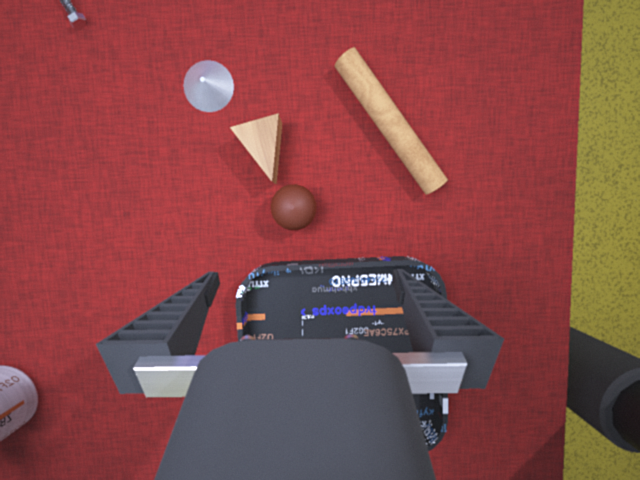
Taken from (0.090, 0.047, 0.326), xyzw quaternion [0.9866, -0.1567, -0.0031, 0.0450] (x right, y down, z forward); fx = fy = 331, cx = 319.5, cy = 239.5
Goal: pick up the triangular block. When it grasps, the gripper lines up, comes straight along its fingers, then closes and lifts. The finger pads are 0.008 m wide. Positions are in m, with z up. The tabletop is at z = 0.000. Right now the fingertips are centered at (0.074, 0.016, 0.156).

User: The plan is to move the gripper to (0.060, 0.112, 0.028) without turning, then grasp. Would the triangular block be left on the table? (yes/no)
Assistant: no

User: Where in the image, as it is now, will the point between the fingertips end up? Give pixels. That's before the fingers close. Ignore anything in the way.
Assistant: (261, 149)
